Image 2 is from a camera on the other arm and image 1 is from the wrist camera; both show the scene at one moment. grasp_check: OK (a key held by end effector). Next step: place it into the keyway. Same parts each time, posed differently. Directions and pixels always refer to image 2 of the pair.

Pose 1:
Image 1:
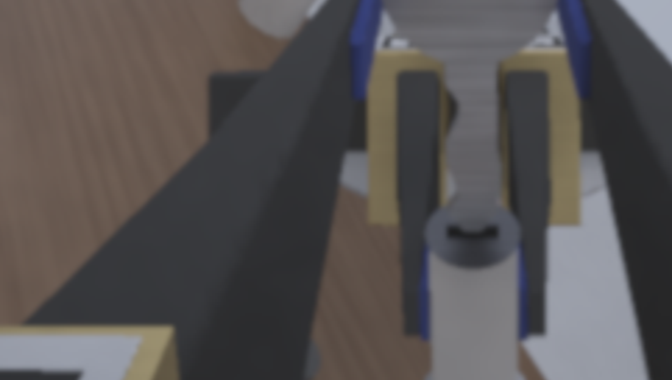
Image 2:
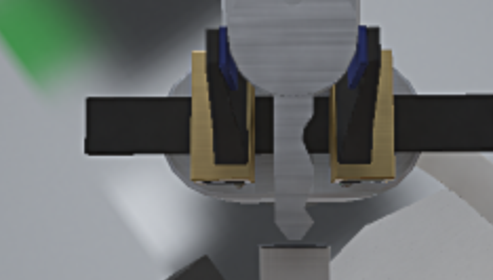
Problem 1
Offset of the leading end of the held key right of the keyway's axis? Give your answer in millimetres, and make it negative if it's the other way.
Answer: 0
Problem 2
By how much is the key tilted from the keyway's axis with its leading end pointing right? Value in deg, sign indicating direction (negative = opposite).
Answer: 0
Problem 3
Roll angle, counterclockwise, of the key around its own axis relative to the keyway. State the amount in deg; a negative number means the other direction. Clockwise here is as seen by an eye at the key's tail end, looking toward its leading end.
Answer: 0
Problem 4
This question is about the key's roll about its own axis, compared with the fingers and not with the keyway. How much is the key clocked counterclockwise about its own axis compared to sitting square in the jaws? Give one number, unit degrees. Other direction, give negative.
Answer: 0
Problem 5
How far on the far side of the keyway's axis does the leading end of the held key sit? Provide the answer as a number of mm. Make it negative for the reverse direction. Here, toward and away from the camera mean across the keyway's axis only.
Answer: 0
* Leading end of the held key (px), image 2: (294, 240)
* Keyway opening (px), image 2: (294, 245)
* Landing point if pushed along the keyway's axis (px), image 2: (294, 245)

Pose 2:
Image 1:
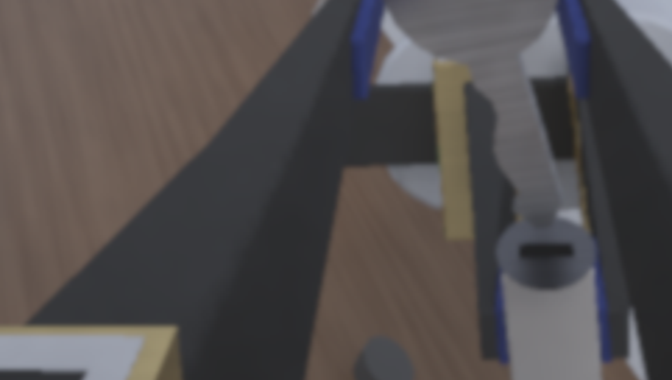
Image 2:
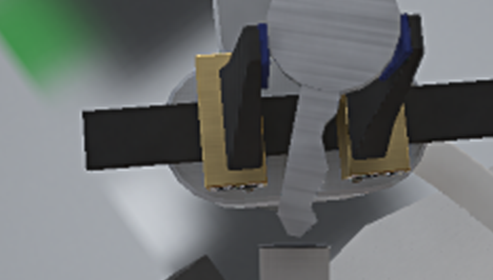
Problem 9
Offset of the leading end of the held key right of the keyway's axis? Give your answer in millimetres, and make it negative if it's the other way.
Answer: 0
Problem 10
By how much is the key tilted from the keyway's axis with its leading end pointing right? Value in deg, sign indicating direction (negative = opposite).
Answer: -11
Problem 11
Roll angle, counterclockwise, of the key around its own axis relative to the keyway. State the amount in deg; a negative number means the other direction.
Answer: -5
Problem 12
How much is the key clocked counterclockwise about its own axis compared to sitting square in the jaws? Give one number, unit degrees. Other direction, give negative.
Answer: -9
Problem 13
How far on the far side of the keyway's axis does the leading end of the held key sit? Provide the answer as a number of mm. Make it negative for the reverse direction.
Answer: -3
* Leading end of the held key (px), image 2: (294, 235)
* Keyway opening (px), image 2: (294, 245)
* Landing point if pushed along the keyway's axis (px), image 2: (294, 246)

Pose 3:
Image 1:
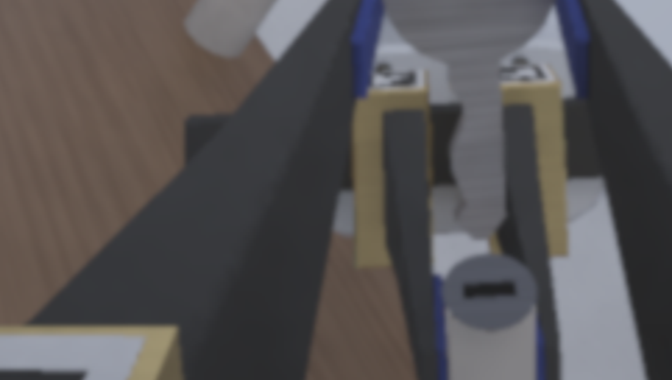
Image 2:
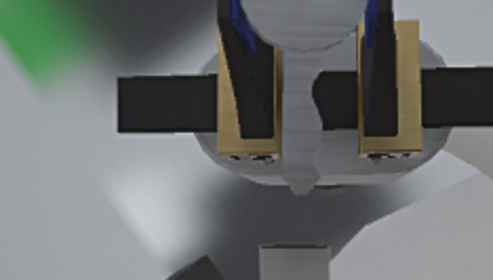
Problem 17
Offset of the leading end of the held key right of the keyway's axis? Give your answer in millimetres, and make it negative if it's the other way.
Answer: 1
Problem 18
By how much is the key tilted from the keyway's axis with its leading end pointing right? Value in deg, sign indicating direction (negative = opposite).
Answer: -1
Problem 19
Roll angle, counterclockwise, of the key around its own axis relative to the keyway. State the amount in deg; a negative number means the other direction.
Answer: 3
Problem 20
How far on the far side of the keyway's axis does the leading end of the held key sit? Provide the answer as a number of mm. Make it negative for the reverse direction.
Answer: 0
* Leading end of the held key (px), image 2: (301, 194)
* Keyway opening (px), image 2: (294, 245)
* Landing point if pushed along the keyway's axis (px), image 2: (301, 245)

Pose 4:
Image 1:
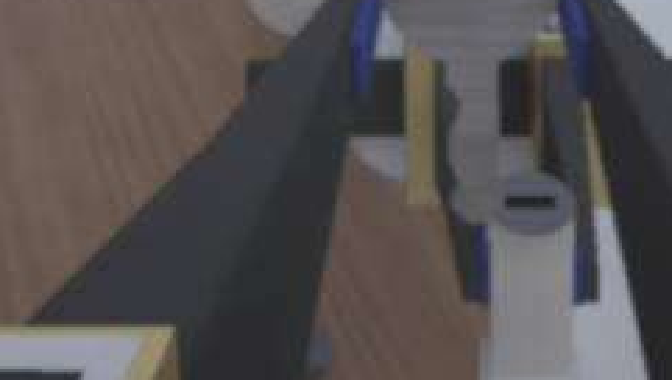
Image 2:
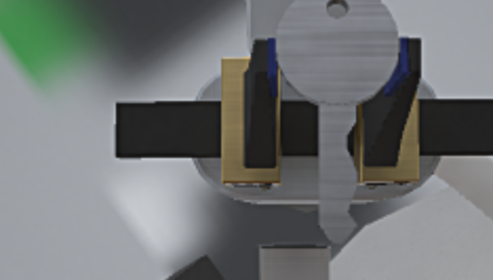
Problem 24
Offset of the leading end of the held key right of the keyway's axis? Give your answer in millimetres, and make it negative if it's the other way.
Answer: 7
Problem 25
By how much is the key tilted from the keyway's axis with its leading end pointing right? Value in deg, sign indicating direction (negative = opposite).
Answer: -1
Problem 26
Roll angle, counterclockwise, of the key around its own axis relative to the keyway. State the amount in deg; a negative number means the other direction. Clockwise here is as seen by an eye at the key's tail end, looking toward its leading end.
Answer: -1
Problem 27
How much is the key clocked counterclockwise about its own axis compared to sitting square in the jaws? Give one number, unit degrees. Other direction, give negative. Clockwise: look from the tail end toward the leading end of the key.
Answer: -1
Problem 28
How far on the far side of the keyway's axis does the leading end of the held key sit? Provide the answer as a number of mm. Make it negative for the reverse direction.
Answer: 4
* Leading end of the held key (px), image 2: (338, 242)
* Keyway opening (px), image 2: (294, 245)
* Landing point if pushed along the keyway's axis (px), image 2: (338, 243)

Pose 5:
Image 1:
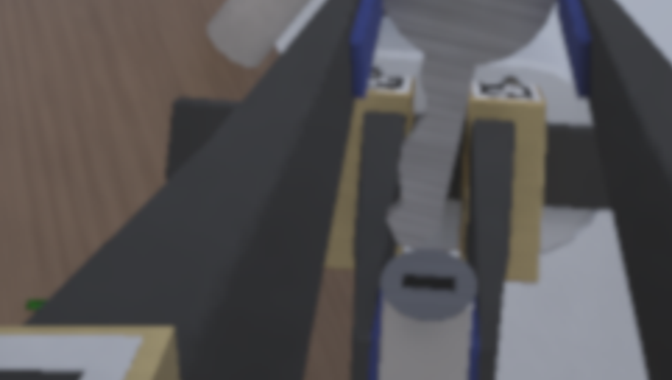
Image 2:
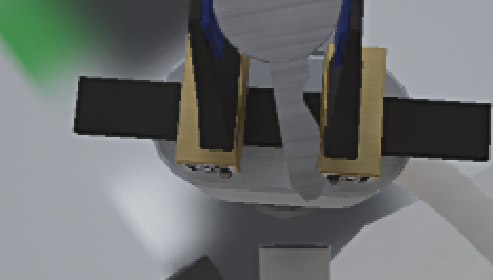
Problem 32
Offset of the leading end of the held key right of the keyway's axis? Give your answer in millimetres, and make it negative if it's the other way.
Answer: 3
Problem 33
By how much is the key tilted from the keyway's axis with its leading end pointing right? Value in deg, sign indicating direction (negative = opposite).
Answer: 9
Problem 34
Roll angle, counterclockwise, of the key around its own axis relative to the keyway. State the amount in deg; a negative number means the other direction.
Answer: 0
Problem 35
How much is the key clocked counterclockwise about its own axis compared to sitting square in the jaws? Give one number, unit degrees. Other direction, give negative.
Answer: 1
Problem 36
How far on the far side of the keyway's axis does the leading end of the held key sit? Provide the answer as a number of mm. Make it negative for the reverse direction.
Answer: 3
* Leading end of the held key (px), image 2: (311, 199)
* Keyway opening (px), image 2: (294, 245)
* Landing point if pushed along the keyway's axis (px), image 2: (312, 244)
